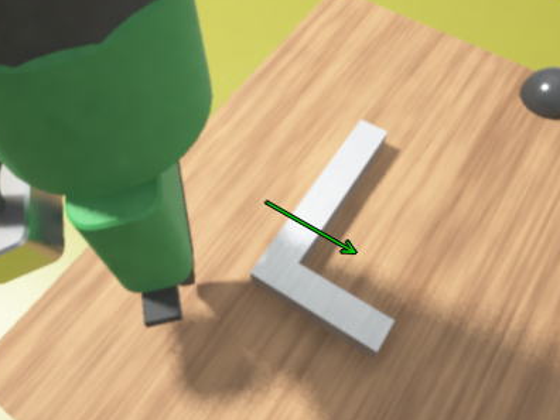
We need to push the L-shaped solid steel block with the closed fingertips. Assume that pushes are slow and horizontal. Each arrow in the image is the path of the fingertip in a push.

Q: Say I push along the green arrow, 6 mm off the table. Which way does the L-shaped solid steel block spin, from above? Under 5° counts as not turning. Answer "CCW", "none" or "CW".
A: none
